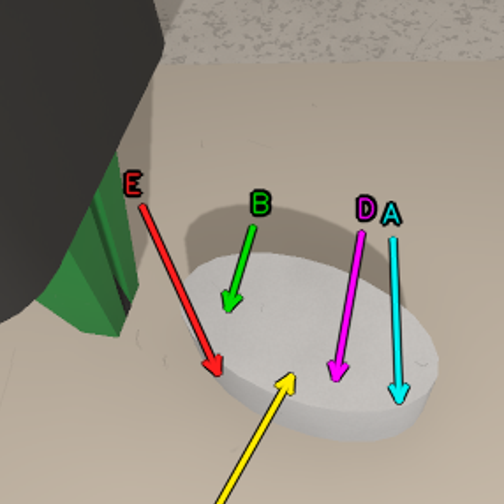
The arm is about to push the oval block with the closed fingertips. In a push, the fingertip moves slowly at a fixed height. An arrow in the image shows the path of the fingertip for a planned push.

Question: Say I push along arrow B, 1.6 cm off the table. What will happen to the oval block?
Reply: It slides, and turns counterclockwise by about 25° (seen from above).
